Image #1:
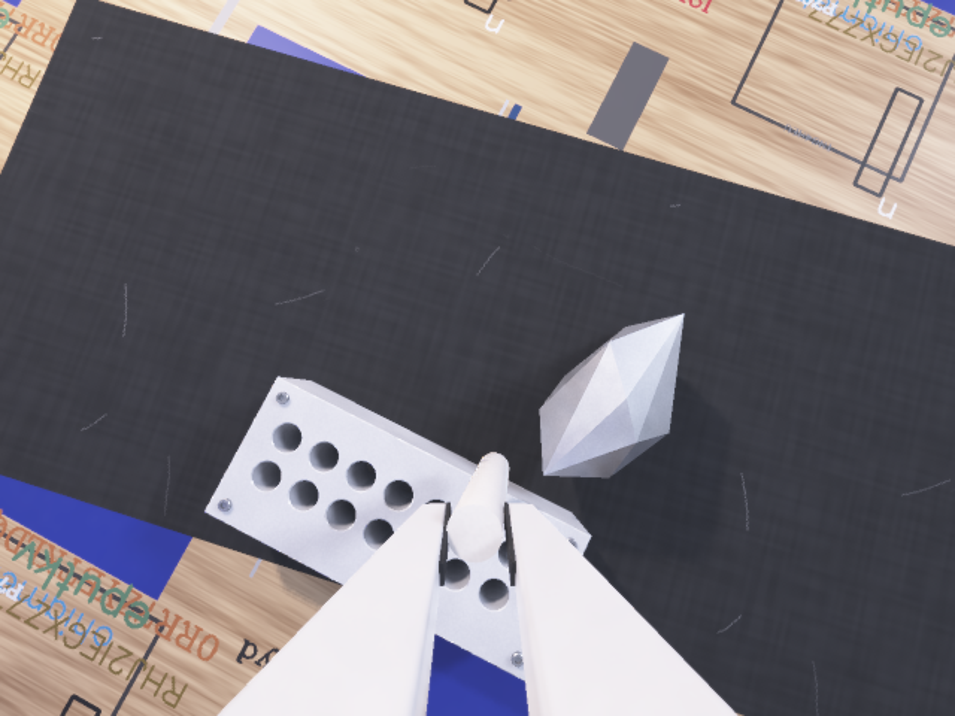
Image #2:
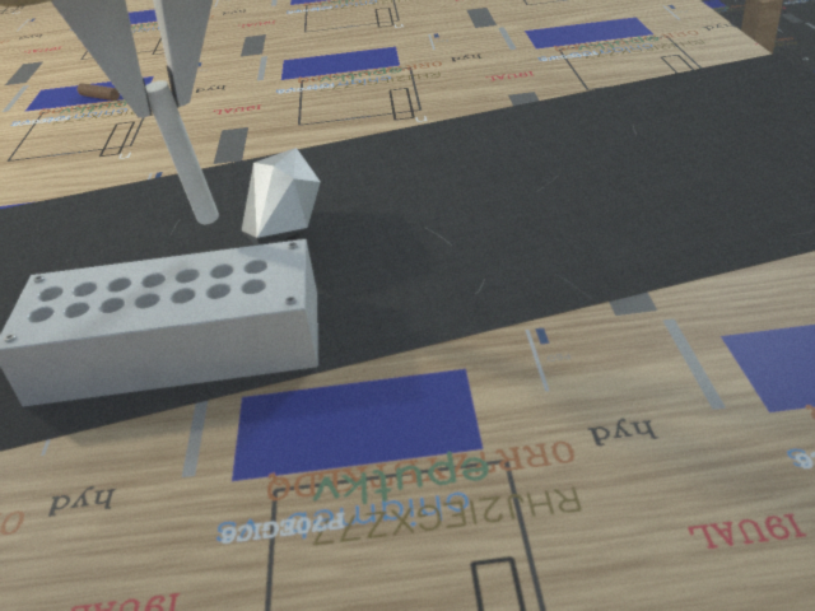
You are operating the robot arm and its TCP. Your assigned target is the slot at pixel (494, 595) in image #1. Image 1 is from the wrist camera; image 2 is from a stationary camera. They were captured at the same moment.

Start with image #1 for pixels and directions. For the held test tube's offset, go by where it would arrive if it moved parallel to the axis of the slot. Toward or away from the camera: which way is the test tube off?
Toward the camera

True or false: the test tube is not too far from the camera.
True

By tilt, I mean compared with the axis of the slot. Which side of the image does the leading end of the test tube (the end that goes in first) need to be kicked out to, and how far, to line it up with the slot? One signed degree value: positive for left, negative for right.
5°

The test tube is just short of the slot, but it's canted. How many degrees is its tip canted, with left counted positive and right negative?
-5°
